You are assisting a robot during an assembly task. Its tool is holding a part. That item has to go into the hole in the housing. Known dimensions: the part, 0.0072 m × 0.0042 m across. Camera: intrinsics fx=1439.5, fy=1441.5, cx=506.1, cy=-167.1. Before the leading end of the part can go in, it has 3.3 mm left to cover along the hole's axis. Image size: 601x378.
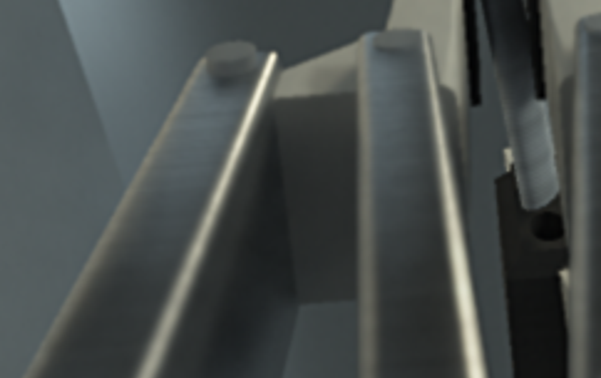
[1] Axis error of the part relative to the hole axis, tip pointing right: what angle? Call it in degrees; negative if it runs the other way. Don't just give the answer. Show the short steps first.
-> Tip at (541, 198)
20 mm back along its center line: (513, 55)
If it were straight, that would be at (530, 53)
The difference has a component of 17.9 px left
At about 7.92 px/mm, that's 17.9 / 7.92 = 2.3 mm
Its tail end leans asin(2.3 / 20) = 7° that way, so its tip points right
=> 7
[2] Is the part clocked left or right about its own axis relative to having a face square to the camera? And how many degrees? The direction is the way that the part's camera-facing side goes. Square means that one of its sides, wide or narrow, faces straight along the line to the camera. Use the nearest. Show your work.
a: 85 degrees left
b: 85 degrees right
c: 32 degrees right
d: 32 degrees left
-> Across its tip, its midline runs from (530, 197) to (552, 199)
Square to the camera, that would run from (529, 201) to (553, 196)
So it's rolled about 32° left
=> d
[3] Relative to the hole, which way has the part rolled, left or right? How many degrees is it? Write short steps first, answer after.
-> Across its tip, its midline runs from (530, 197) to (552, 199)
Matched to the hole, that would run from (529, 201) to (553, 196)
So it's rolled about 32° left
=> left, 32 degrees
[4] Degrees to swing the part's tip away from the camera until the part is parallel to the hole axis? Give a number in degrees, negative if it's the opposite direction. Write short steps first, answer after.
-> If it were straight, the part would be seen about 63° from end-on
It's seen about 63° from end-on
Its tail end leans 63 - 63 = 0°
=> 0
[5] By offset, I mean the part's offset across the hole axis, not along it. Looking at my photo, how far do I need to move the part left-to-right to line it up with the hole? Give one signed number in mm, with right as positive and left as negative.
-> +0.6 mm
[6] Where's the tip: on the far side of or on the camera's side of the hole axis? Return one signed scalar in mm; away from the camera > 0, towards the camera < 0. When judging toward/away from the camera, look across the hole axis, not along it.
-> 1.2
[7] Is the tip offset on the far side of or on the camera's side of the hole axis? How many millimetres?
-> far side, 1.2 mm
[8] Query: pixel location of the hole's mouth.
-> (548, 226)
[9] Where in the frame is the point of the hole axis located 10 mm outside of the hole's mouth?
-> (543, 154)
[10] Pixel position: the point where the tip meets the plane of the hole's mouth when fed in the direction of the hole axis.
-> (543, 222)
